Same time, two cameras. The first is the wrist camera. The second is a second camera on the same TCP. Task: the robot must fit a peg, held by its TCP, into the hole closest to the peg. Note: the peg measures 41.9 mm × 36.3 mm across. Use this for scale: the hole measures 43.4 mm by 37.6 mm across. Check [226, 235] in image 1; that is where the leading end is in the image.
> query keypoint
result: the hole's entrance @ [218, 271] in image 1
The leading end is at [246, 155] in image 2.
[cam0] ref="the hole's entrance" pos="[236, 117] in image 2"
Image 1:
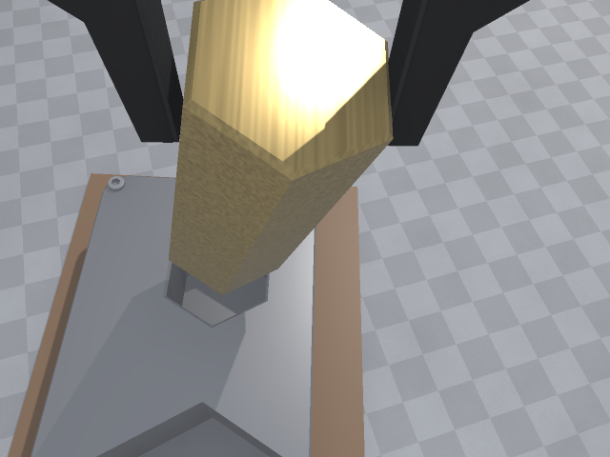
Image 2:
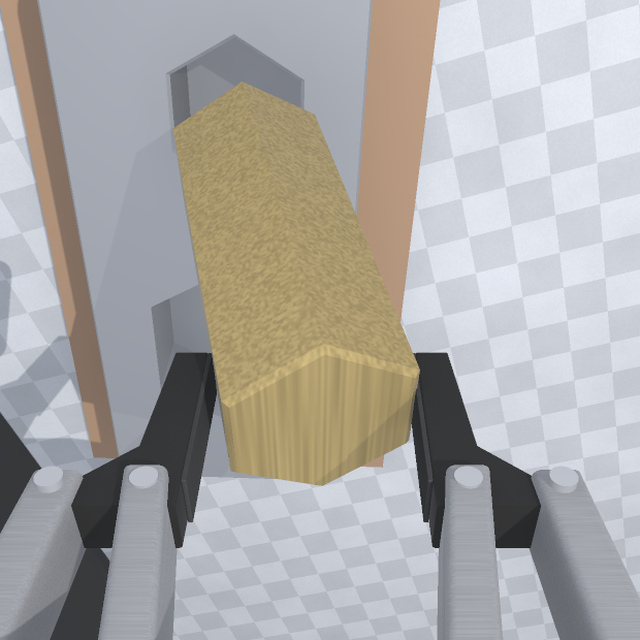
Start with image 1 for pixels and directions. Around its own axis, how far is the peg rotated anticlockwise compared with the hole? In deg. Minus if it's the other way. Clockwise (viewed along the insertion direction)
+3

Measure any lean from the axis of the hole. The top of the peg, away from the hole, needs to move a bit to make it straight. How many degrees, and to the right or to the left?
10° to the left

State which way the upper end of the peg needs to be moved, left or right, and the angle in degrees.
Left, 10 degrees

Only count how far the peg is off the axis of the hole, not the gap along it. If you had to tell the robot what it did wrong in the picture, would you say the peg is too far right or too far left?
I'd say it's too far right.

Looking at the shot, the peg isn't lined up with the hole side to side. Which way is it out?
Right

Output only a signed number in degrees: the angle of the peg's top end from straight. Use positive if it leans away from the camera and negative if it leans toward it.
-13

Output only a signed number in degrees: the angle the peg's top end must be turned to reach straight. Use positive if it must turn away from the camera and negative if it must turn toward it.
13
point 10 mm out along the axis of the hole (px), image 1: [215, 260]
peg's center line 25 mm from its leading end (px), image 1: [237, 209]
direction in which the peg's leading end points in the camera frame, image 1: [-0.27, 0.32, 0.91]
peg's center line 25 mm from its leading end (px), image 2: [262, 210]
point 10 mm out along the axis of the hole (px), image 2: [233, 129]
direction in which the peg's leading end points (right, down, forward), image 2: [-0.22, -0.74, 0.63]
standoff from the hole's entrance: 28.9 mm
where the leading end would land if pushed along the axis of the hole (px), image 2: [255, 117]
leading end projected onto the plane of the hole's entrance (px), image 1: [232, 271]
